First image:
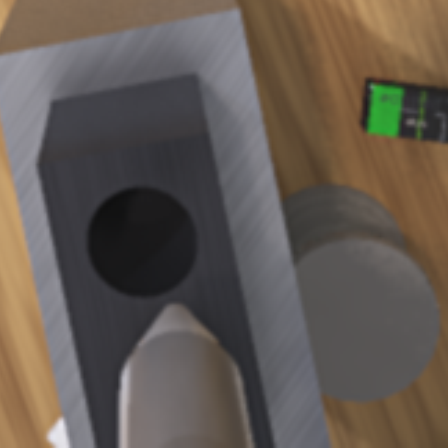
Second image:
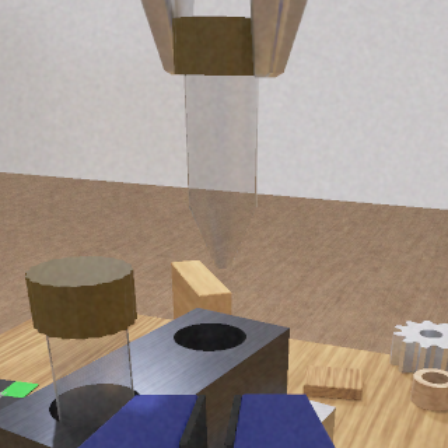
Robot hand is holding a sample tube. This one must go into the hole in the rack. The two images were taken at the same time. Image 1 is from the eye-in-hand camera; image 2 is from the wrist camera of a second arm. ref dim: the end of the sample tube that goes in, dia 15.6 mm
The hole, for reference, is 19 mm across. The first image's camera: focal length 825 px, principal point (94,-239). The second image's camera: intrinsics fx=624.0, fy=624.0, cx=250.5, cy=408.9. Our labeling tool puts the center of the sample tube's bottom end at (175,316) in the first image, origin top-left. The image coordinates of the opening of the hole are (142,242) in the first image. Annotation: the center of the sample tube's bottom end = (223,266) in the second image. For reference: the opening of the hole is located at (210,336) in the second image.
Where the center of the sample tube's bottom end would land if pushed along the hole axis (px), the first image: (169,239)
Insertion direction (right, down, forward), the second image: [-0.01, 0.87, 0.49]
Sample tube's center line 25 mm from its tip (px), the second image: (222,155)
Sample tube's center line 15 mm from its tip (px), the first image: (181,396)
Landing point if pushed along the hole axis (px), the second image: (224,340)
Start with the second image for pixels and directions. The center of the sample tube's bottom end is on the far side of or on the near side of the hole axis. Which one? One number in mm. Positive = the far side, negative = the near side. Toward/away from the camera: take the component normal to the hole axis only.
-2.9
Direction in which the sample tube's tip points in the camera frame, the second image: [-0.01, 0.87, 0.49]
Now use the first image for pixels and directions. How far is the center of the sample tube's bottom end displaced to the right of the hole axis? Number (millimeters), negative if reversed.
+4.6
